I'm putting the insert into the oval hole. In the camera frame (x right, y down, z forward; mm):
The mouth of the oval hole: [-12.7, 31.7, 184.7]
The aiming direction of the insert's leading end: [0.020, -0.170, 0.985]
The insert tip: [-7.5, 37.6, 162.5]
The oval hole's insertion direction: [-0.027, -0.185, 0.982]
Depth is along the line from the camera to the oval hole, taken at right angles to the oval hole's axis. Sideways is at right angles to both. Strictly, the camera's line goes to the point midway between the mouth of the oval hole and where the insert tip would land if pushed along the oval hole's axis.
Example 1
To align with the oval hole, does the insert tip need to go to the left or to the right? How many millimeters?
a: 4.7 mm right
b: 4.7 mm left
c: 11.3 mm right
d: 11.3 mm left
b
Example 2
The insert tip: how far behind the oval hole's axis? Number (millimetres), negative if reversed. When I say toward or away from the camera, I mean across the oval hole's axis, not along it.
+1.4
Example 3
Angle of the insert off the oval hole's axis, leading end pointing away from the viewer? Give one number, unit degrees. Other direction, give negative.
+0.6
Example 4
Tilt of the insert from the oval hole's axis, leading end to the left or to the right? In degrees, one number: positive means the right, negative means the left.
+2.8
